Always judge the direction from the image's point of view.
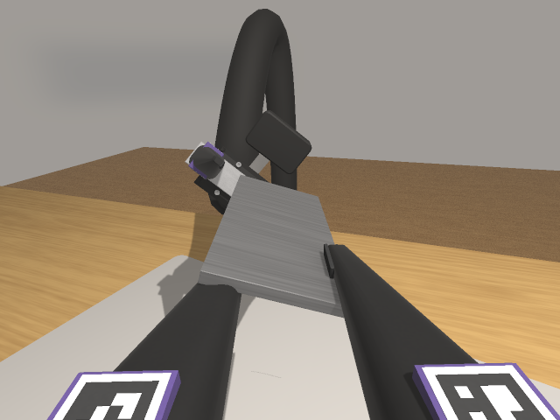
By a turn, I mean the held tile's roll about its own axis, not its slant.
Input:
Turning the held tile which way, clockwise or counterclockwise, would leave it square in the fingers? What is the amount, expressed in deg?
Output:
counterclockwise, 18 degrees

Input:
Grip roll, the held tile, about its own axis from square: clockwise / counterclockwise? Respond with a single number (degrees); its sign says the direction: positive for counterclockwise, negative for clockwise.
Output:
-18
